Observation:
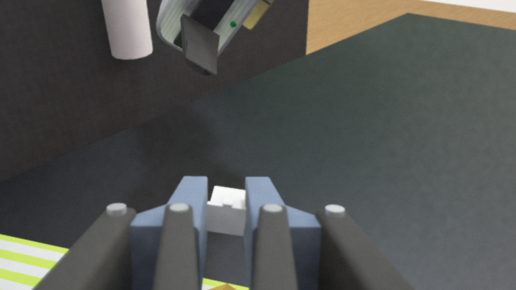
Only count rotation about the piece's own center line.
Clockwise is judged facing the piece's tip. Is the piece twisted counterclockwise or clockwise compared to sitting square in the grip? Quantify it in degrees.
7 degrees counterclockwise
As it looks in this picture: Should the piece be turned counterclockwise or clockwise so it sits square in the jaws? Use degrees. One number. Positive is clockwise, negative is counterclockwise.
-7
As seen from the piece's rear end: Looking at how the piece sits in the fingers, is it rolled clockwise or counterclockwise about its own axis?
clockwise
